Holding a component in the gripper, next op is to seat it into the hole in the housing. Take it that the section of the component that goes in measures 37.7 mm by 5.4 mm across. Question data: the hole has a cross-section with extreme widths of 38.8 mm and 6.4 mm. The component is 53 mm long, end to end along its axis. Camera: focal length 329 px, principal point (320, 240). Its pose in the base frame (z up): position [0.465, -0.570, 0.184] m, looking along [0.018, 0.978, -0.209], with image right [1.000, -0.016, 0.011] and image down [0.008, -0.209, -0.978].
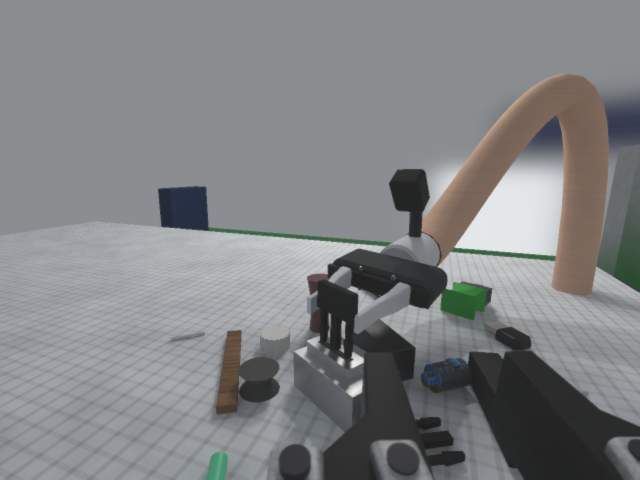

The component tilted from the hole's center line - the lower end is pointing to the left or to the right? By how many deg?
0 degrees
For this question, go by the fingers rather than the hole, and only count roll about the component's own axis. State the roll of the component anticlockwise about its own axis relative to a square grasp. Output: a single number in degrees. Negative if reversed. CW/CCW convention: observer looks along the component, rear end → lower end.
-15
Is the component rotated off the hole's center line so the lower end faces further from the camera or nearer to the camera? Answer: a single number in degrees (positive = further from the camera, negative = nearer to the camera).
0
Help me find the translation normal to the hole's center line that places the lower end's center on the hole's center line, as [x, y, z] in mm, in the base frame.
[-0.2, -0.1, 0.0]
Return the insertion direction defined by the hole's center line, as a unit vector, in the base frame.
[0.00, 0.00, -1.00]
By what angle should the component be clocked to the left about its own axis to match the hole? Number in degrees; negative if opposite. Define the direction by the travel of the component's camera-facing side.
0
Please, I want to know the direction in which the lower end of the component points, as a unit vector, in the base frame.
[0.00, 0.00, -1.00]
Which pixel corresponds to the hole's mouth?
(335, 350)
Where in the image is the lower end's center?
(335, 348)
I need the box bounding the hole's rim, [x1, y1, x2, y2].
[317, 339, 354, 362]
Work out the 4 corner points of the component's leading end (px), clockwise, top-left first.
(319, 340), (324, 338), (352, 356), (347, 359)
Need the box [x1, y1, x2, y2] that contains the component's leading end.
[319, 338, 352, 359]
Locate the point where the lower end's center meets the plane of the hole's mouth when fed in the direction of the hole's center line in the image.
(335, 350)
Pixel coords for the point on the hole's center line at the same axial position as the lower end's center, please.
(335, 348)
